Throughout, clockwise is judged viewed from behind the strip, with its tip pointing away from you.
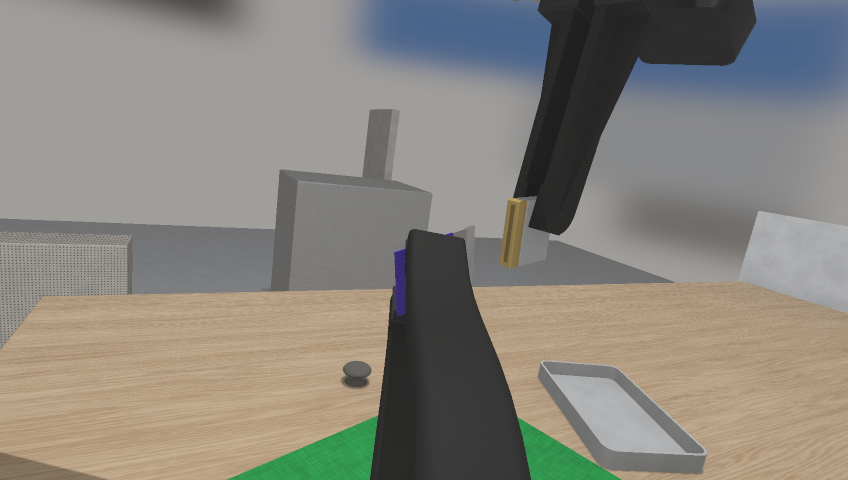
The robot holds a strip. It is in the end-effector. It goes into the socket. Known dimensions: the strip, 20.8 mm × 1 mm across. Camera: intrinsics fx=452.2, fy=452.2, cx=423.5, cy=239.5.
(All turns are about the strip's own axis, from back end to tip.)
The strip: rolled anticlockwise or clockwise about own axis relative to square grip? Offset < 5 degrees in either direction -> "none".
anticlockwise
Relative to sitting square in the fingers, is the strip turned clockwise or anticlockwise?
anticlockwise
